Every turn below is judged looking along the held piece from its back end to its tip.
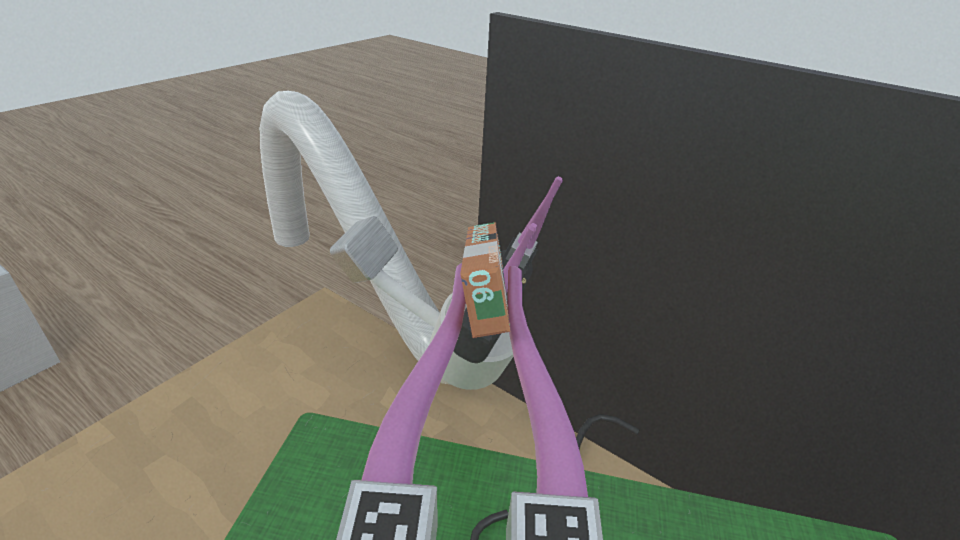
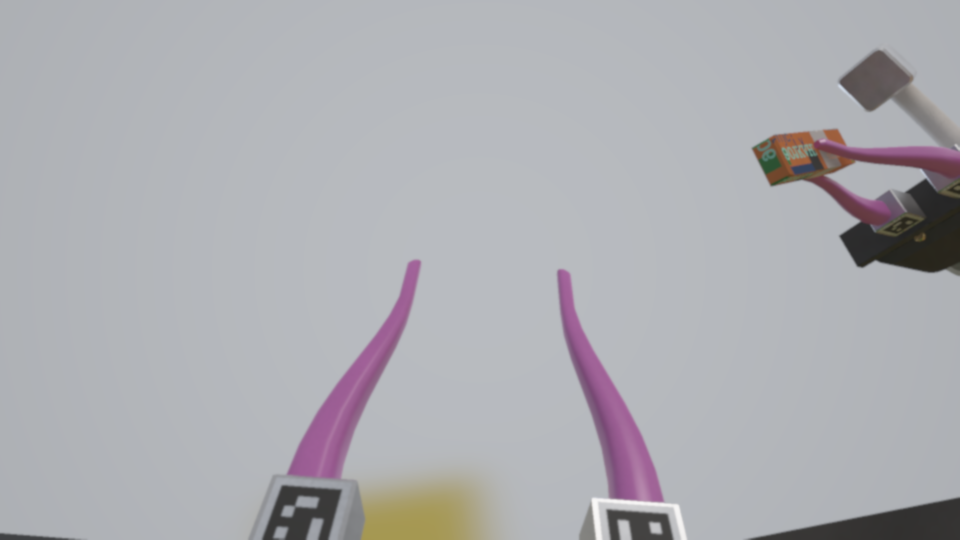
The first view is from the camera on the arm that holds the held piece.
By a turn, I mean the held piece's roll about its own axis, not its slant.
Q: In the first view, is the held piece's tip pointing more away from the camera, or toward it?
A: away
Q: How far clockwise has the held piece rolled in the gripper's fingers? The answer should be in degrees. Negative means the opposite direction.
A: -14
